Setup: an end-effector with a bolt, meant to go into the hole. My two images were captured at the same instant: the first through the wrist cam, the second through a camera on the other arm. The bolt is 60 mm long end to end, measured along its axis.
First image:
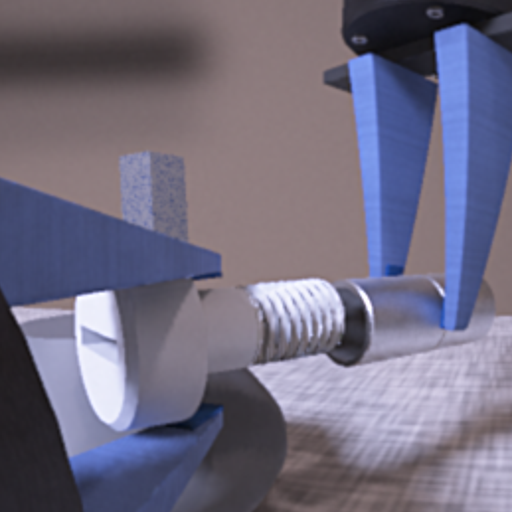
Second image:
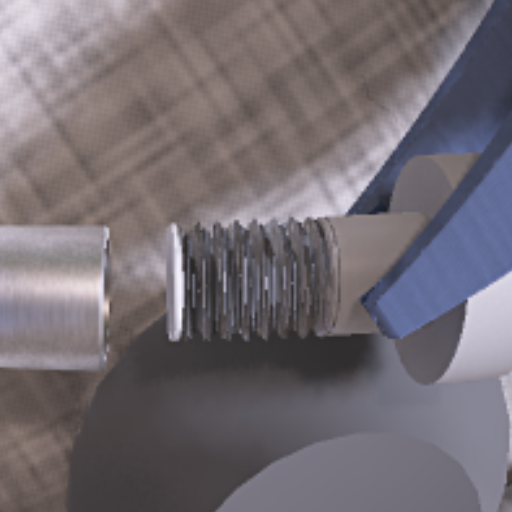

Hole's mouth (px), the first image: (341, 323)
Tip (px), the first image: (321, 316)
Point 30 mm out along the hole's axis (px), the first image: (250, 334)
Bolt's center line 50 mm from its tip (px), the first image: (142, 338)
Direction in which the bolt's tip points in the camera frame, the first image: [0.88, -0.03, 0.47]
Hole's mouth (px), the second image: (106, 298)
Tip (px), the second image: (169, 282)
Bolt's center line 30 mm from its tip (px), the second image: (345, 275)
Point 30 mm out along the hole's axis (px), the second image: (281, 298)
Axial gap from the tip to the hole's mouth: 10 mm
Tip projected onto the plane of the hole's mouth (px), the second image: (106, 282)
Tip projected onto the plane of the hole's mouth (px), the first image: (350, 313)
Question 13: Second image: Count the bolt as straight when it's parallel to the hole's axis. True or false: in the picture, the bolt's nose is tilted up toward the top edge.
False
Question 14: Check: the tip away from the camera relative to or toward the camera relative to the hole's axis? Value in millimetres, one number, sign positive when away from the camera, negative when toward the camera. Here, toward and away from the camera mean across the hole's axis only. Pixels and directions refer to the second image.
-4
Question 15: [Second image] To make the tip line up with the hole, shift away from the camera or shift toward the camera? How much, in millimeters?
Away, 4 mm
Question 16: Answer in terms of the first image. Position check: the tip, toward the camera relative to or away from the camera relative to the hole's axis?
Toward
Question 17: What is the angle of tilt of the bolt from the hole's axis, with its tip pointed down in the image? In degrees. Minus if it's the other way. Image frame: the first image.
-2
